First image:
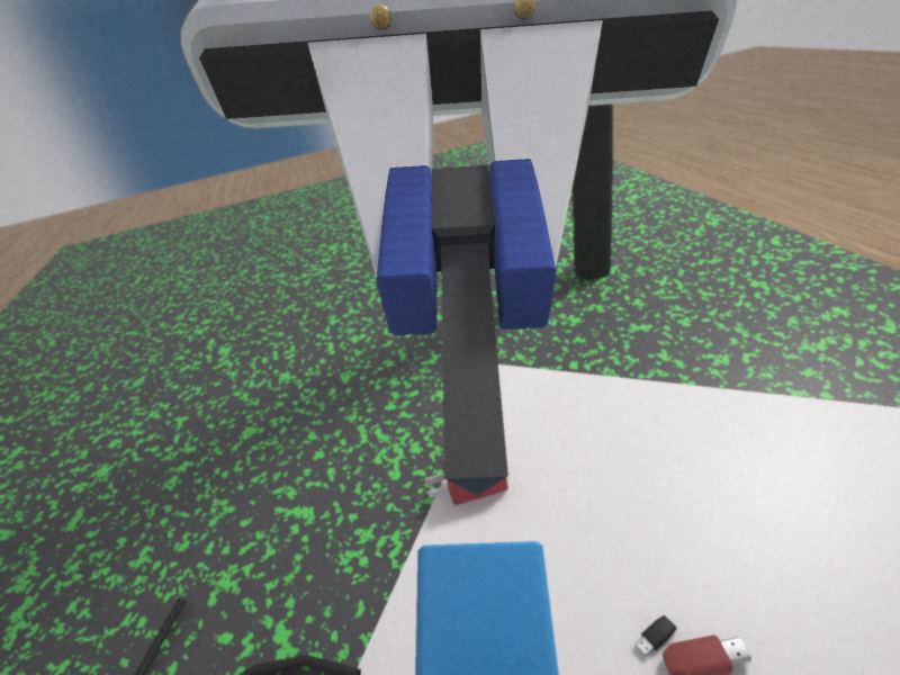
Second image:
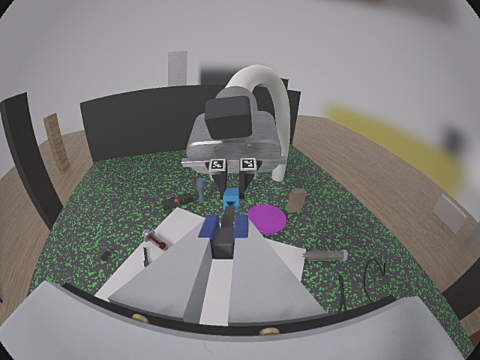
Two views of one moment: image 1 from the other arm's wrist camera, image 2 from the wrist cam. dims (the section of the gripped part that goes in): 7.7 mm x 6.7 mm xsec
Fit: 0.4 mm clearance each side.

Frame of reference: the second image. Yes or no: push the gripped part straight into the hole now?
Yes. It's lined up and straight, so guide it straight in.
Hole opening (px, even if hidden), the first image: (480, 558)
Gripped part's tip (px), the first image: (476, 484)
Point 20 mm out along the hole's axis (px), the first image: (472, 403)
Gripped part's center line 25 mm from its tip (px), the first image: (468, 324)
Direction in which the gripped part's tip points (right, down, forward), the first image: [0.02, 0.81, -0.59]
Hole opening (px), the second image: (231, 204)
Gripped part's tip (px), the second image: (230, 208)
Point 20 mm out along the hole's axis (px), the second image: (229, 214)
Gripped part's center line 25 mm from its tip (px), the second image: (228, 222)
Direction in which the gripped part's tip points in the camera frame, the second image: [0.02, -0.24, 0.97]
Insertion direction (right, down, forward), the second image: [0.02, -0.25, 0.97]
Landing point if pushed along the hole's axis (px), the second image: (231, 204)
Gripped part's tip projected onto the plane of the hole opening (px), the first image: (480, 558)
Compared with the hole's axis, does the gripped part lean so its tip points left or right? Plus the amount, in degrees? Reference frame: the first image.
0 deg
